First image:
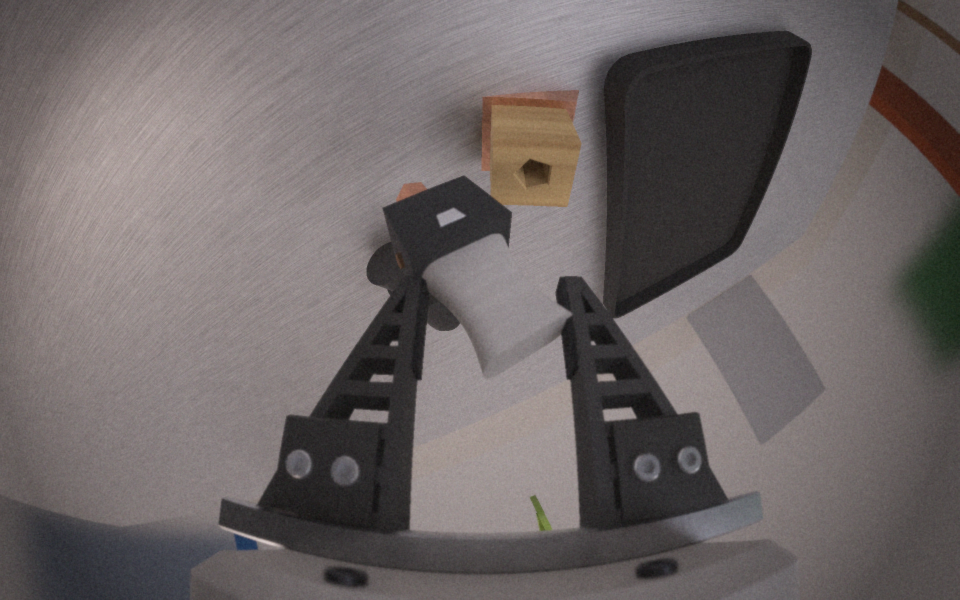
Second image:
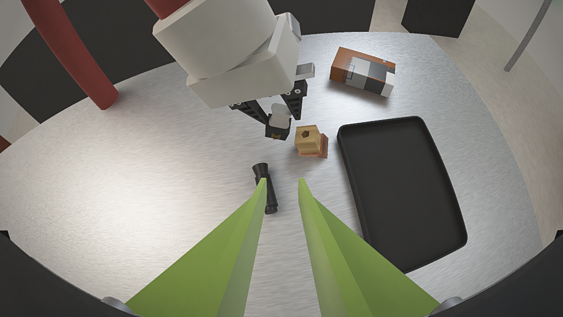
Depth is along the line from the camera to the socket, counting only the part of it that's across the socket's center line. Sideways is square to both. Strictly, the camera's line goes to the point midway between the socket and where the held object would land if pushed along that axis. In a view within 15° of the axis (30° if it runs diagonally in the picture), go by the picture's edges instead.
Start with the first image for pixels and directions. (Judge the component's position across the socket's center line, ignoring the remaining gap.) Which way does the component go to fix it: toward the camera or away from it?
Toward the camera, 4.3 mm.

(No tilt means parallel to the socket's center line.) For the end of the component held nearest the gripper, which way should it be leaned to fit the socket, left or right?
left

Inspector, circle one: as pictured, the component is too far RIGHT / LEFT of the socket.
Left

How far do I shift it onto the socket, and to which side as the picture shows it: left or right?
33.2 mm to the right

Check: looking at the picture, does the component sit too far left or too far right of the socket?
Too far left
